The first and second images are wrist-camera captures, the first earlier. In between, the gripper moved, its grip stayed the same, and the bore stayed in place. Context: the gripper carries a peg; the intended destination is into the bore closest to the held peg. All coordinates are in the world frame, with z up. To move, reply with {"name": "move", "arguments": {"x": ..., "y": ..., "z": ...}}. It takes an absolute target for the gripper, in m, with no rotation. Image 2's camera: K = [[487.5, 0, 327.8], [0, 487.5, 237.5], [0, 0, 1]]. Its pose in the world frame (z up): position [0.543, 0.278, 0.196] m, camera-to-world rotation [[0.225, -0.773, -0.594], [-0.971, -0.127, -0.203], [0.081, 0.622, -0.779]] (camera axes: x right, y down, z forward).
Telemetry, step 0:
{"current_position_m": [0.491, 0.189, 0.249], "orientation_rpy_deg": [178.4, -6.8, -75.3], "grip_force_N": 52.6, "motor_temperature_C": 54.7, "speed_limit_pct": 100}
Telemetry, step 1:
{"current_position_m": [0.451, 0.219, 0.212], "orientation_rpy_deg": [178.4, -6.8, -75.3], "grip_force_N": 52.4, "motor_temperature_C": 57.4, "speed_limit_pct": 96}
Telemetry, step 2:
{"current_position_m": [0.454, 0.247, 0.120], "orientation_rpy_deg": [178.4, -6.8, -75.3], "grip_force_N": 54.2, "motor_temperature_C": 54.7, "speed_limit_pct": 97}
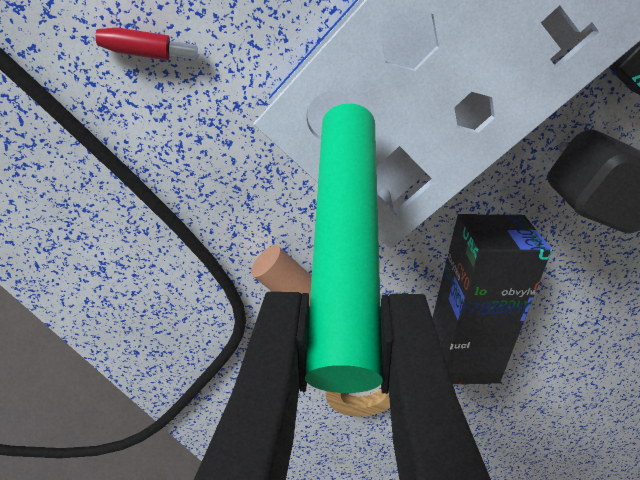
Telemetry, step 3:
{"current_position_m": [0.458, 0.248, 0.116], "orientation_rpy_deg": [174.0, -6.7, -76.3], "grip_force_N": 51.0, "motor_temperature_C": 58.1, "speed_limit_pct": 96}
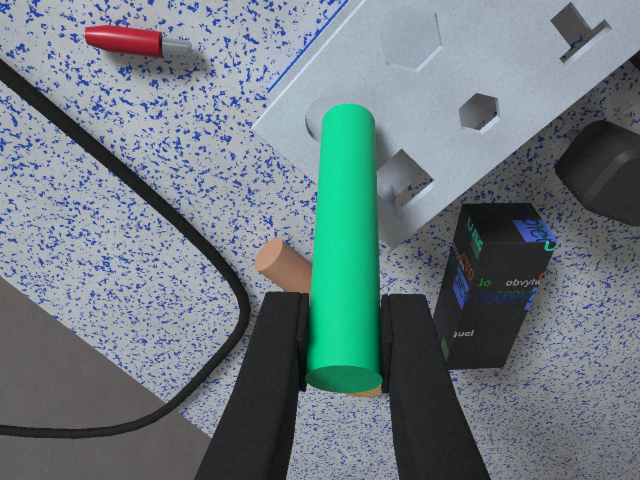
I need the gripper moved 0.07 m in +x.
{"name": "move", "arguments": {"x": 0.528, "y": 0.248, "z": 0.116}}
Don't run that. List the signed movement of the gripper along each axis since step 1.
[0.007, 0.029, -0.096]
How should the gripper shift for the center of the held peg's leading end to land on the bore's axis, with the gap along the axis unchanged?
{"name": "move", "arguments": {"x": 0.456, "y": 0.253, "z": 0.115}}
